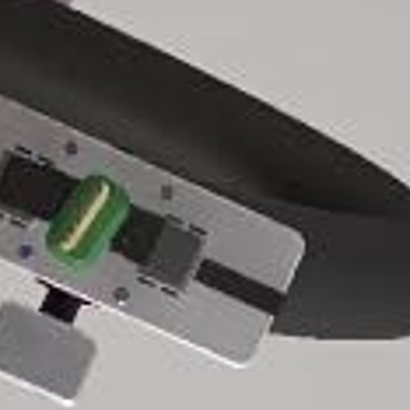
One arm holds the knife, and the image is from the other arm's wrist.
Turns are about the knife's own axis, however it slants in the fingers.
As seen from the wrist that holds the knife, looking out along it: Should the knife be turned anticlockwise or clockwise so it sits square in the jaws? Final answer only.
clockwise
